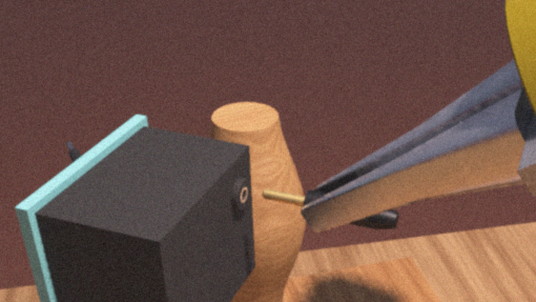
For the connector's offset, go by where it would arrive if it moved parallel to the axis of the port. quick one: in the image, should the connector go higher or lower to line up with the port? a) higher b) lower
b
